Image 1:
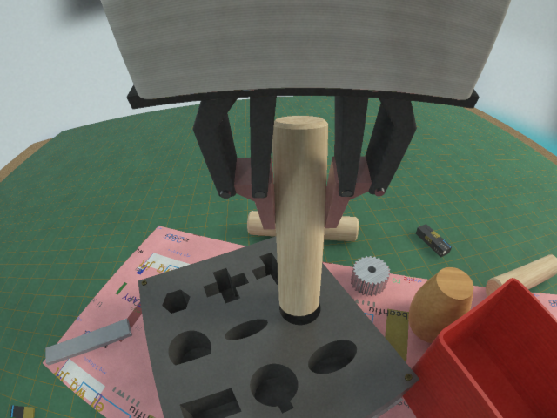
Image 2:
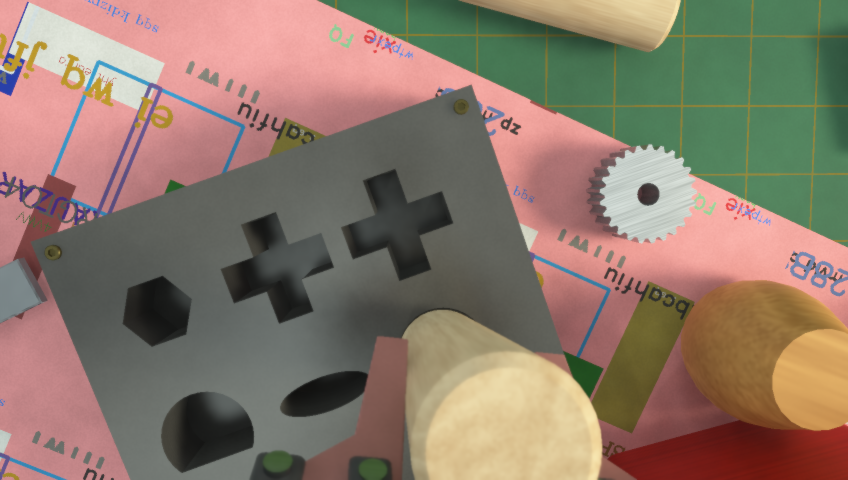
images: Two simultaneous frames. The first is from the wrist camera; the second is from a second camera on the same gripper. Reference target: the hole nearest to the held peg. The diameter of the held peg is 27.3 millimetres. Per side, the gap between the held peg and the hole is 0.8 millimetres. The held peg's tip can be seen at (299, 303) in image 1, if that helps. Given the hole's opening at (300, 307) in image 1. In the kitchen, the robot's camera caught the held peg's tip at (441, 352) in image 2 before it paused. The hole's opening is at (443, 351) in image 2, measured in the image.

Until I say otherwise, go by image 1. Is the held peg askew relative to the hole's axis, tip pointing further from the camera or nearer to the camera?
Nearer

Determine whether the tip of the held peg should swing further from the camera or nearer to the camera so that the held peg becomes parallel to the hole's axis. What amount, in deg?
8° further

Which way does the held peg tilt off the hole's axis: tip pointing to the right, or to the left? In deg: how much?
0°

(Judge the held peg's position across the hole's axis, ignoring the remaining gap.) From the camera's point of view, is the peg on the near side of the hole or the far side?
The far side.

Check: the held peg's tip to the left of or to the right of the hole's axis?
Left

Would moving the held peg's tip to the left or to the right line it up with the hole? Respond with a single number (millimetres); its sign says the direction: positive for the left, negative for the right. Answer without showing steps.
-1
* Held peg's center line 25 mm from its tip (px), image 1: (299, 276)
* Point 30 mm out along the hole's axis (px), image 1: (301, 280)
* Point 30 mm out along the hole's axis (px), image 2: (449, 378)
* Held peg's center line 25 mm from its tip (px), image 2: (448, 362)
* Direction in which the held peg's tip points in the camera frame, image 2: [-0.06, 0.05, 1.00]
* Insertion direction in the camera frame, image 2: [-0.04, -0.09, 1.00]
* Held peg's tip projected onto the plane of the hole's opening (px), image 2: (441, 349)
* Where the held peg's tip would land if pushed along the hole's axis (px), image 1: (299, 306)
